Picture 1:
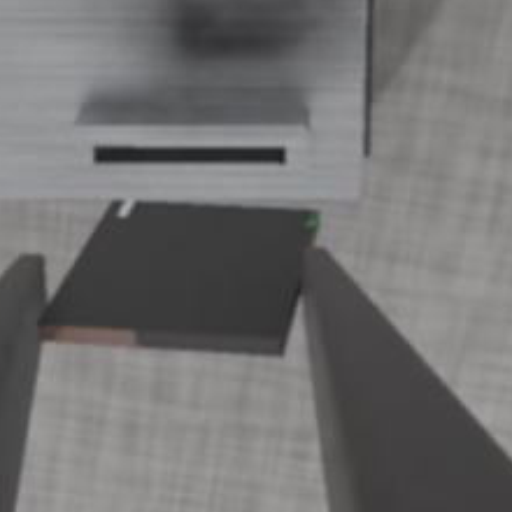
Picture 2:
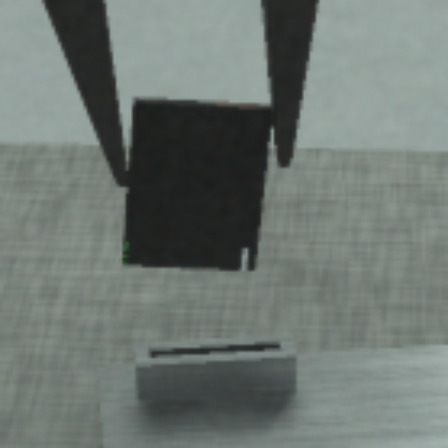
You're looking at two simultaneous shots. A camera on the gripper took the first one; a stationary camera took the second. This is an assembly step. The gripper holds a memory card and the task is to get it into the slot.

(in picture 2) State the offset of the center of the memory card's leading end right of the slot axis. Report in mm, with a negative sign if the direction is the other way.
-4
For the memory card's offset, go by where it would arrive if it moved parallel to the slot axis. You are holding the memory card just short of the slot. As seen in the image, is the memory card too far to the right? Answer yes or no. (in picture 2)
No
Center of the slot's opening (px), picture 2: [215, 349]
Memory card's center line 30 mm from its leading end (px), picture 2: [202, 113]
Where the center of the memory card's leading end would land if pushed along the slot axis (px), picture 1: [224, 156]
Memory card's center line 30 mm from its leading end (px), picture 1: [162, 331]
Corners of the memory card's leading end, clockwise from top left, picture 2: [121, 260], [254, 266], [255, 271], [122, 266]
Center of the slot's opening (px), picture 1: [189, 155]
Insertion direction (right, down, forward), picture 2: [0.00, 0.79, 0.61]
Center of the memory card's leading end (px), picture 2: [188, 266]
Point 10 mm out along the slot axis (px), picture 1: [182, 185]
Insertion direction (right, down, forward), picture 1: [0.08, -0.40, 0.91]
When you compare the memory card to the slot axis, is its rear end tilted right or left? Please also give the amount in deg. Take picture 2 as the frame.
Right, 6°
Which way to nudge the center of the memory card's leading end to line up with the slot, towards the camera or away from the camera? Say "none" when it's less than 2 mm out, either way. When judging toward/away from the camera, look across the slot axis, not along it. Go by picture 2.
none
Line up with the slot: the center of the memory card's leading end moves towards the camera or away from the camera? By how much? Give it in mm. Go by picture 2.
0 mm
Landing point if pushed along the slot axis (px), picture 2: [191, 350]
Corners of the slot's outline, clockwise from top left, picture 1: [92, 145], [286, 146], [286, 164], [93, 164]
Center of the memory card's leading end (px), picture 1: [215, 212]
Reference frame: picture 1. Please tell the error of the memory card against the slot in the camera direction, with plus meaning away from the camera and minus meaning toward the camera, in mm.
-1 mm
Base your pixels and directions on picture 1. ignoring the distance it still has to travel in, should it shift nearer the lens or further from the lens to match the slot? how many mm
further from the lens, 1 mm
